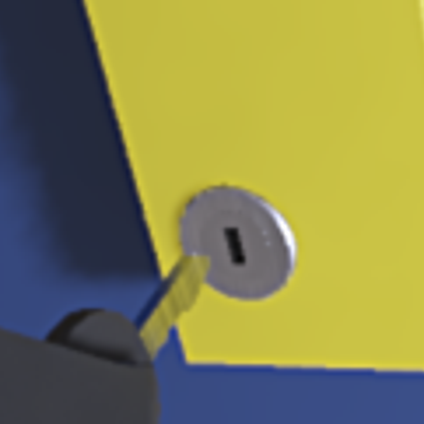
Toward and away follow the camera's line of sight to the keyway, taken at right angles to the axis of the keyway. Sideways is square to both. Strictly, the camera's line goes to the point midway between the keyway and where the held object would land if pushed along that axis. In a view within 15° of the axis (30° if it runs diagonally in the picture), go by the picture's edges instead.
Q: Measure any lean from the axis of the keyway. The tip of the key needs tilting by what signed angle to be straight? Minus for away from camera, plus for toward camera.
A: -7°

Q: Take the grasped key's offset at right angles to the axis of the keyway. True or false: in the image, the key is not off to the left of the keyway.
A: False

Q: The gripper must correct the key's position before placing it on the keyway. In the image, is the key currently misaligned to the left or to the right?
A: To the left

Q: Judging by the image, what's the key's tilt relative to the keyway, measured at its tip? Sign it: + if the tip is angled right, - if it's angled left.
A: -6°

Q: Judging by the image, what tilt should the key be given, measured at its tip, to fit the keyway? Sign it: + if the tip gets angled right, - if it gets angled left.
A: 6°

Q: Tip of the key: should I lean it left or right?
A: Right.

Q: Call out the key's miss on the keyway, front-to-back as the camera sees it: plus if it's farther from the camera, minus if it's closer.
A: -2 mm

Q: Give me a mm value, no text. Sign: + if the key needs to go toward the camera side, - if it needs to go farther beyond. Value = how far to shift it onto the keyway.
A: -2
